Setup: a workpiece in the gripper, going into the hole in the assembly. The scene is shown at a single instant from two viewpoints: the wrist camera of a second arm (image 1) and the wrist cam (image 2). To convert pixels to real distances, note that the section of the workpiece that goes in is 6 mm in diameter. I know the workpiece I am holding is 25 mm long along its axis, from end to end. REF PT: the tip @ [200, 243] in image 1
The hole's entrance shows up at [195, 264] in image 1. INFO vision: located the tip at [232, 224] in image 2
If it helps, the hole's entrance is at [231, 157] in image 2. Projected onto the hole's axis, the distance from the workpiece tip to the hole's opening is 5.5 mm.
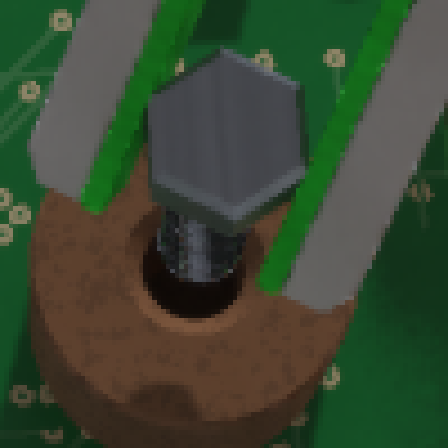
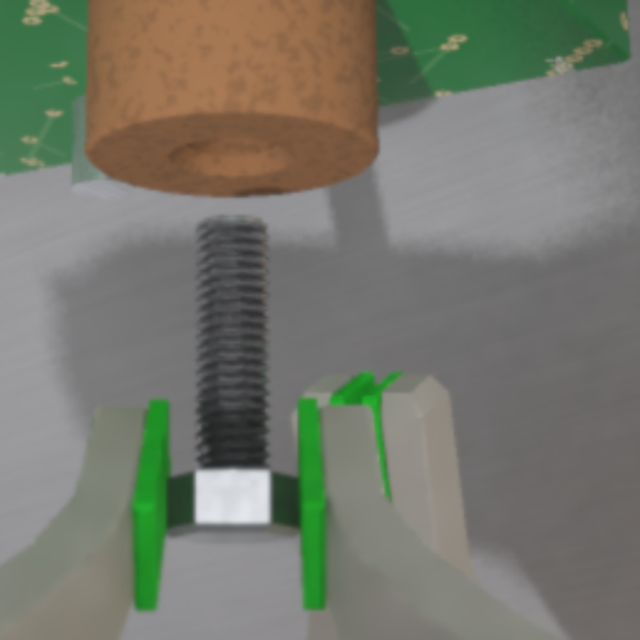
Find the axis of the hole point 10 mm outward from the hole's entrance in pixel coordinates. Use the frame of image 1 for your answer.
[205, 225]

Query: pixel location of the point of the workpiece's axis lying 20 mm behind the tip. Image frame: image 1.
[223, 154]

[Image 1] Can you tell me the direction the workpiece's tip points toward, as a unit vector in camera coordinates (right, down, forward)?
[-0.06, 0.22, 0.97]

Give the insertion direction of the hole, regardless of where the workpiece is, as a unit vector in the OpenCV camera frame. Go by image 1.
[-0.06, 0.22, 0.97]

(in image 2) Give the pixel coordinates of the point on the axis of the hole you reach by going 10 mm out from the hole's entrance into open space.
[232, 278]

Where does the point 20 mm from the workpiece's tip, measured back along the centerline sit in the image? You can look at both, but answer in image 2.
[232, 475]

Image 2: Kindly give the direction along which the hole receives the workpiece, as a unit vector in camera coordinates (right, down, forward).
[0.00, -0.96, 0.29]

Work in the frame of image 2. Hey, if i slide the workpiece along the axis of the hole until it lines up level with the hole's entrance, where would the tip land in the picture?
[231, 157]

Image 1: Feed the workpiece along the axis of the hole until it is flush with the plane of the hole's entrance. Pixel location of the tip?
[195, 264]

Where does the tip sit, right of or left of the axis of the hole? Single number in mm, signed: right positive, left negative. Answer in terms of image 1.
0.0

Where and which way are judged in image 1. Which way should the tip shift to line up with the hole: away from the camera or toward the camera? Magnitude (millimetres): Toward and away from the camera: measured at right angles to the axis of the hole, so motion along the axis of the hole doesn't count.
0.0 mm

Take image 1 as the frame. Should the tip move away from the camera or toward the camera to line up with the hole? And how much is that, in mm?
0.0 mm

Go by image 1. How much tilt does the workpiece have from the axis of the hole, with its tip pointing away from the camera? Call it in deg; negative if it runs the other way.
0.0

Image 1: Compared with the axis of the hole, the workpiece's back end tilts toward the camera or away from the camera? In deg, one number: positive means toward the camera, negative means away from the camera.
0.0

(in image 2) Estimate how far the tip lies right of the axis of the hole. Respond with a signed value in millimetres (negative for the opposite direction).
0.0
